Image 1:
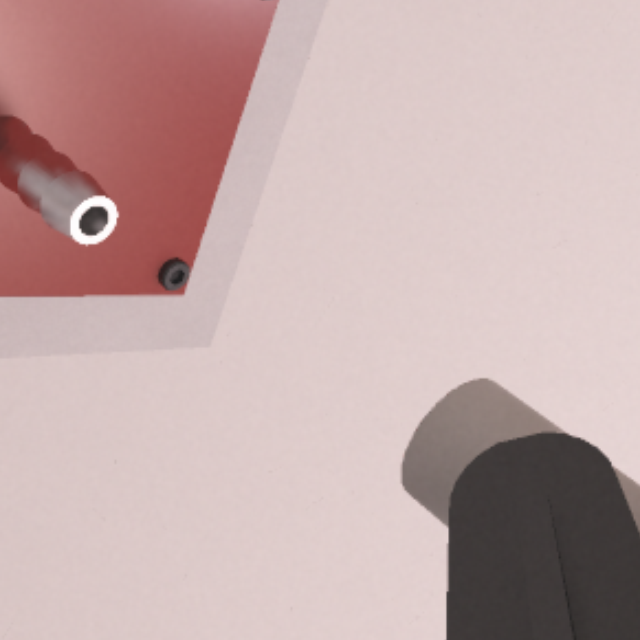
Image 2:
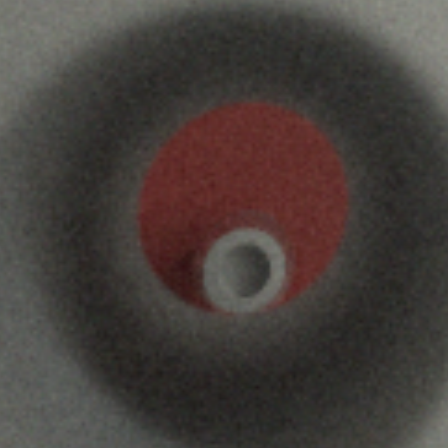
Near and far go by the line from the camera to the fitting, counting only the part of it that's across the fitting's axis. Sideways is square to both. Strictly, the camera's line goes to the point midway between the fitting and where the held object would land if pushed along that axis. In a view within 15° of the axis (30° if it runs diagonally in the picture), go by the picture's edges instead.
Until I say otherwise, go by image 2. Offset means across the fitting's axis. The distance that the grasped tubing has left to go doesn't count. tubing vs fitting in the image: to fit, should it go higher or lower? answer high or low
low

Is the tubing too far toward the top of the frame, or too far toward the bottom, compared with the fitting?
Too far toward the top
